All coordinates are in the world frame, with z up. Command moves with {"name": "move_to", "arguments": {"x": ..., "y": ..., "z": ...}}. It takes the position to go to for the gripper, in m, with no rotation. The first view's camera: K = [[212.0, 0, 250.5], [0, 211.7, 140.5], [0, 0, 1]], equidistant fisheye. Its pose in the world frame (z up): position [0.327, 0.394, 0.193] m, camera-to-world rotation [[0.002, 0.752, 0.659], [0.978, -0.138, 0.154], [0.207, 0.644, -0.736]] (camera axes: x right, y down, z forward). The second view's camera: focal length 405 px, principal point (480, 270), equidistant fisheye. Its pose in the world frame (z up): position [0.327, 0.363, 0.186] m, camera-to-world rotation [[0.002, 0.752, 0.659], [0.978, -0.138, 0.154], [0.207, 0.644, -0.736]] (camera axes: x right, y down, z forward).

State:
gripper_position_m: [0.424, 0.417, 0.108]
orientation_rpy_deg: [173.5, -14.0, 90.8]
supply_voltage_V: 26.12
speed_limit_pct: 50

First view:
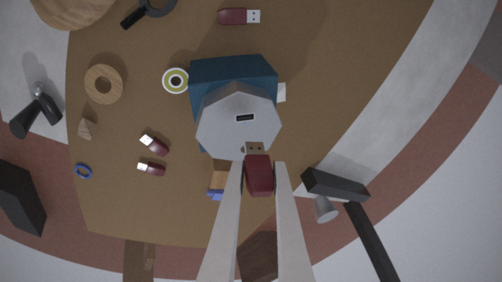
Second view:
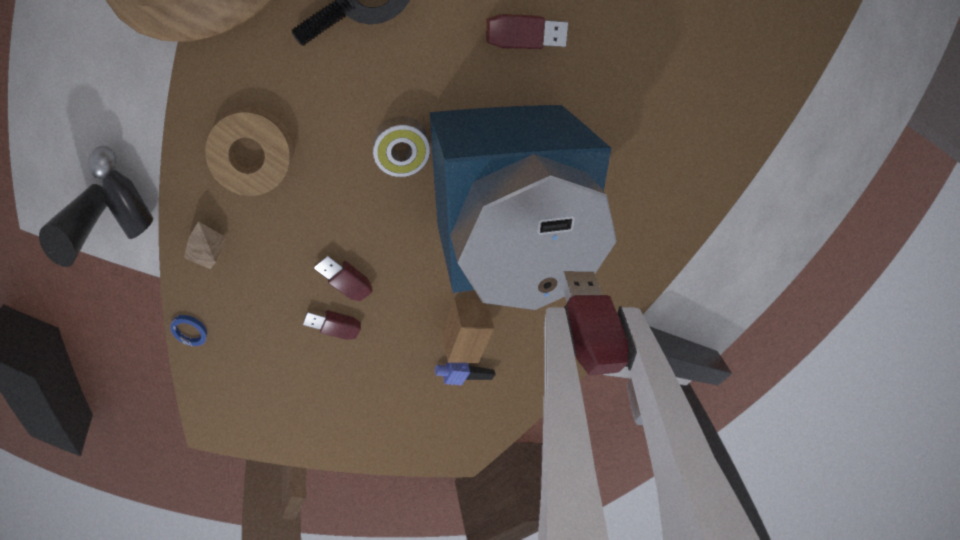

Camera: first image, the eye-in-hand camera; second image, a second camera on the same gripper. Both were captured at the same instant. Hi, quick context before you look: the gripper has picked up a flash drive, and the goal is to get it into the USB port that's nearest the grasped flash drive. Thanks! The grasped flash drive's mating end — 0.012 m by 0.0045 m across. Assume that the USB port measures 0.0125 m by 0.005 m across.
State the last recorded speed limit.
50%
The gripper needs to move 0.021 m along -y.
{"name": "move_to", "arguments": {"x": 0.424, "y": 0.396, "z": 0.108}}
